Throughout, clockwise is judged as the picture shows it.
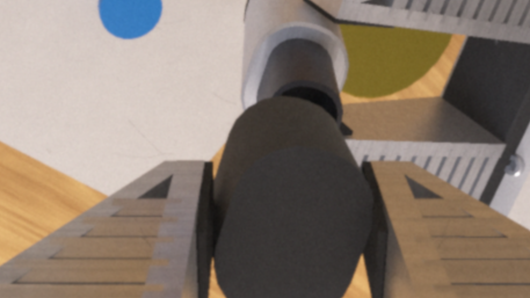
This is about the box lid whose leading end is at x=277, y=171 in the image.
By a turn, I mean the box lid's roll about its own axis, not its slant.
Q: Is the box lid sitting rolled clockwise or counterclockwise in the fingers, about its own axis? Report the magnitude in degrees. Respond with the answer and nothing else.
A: clockwise, 17°
